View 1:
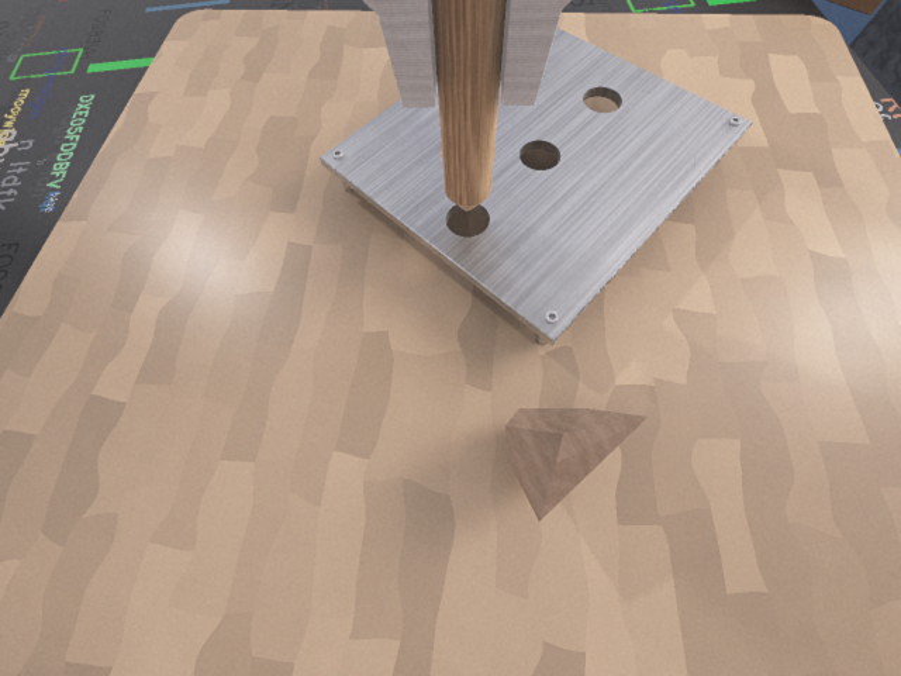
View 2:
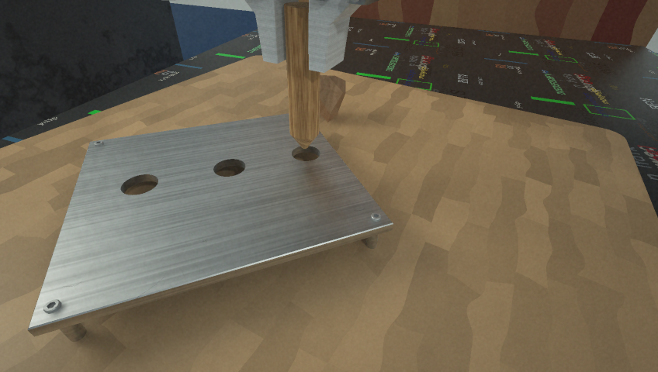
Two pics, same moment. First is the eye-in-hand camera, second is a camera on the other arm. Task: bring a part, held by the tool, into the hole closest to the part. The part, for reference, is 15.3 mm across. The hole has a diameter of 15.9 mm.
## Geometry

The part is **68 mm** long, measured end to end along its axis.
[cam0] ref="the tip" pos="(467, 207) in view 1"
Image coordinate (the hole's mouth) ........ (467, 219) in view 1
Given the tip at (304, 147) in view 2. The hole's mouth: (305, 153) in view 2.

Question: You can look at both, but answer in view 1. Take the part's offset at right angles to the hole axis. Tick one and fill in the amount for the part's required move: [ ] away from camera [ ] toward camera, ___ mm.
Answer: Toward camera, 1 mm
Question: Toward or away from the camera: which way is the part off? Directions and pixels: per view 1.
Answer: Away from the camera
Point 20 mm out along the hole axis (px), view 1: (467, 175)
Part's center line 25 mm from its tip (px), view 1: (468, 146)
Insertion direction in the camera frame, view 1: [0.04, 0.39, 0.92]
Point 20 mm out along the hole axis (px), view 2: (305, 120)
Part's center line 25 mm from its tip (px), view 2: (304, 103)
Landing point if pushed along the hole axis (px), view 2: (304, 154)
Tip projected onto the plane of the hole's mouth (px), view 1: (467, 216)
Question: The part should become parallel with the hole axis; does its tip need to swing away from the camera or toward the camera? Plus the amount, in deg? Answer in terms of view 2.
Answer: 0 deg
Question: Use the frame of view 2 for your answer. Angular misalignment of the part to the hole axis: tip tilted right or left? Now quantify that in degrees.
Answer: 0 deg
